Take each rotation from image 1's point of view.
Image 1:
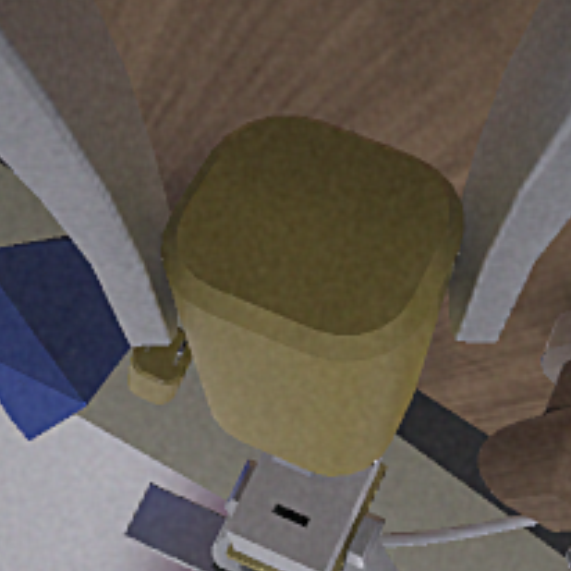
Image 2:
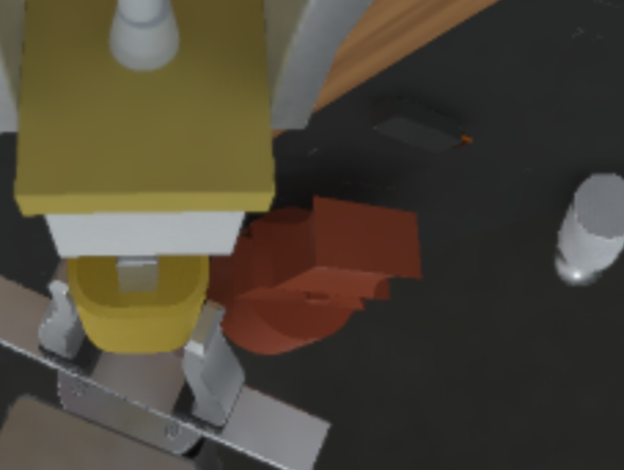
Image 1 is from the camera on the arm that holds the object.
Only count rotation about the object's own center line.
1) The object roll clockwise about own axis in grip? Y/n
Yes

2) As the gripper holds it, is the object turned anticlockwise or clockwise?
Clockwise
